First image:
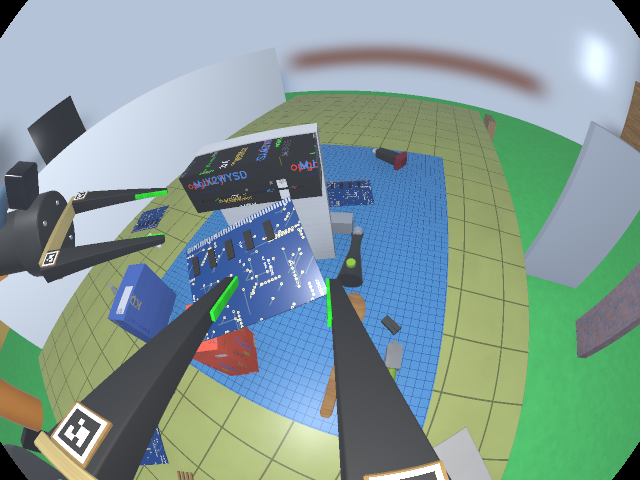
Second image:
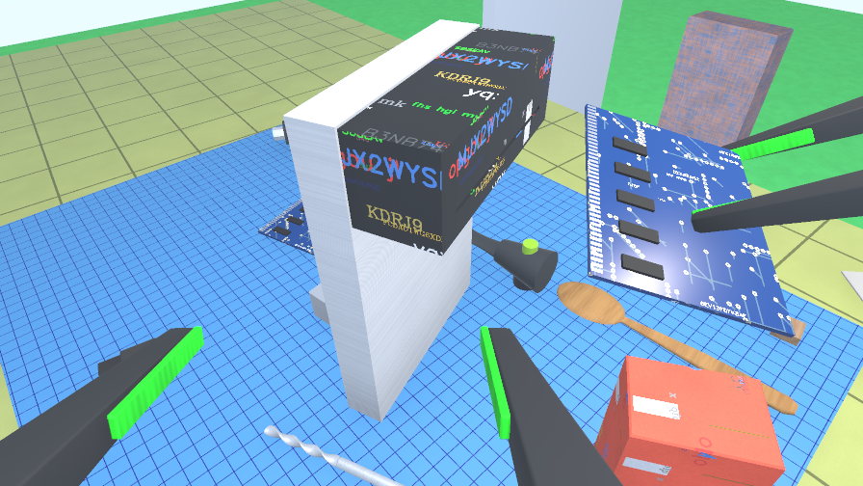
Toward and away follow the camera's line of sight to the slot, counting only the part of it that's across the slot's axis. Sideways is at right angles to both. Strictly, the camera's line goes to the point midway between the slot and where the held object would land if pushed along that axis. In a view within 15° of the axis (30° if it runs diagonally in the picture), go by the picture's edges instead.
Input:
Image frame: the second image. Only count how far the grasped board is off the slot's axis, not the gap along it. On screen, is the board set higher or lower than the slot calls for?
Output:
lower
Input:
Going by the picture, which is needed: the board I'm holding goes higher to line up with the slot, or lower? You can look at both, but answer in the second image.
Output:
higher
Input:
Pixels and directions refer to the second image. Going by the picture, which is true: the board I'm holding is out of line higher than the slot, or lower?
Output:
lower
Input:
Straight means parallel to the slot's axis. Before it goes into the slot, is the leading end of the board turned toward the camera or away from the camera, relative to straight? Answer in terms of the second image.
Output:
toward
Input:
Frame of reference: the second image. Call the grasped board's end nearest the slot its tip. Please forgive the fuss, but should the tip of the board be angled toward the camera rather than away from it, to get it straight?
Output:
No
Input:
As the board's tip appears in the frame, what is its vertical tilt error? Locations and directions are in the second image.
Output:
Tip tilted up
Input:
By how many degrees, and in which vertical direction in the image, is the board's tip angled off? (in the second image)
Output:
5° up
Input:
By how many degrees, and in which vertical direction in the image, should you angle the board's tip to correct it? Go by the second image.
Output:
5° down
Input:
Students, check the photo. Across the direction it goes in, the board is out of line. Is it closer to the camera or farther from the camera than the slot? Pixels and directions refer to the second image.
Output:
Closer
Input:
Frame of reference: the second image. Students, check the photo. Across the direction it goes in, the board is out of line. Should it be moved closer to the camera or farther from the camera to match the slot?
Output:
Farther
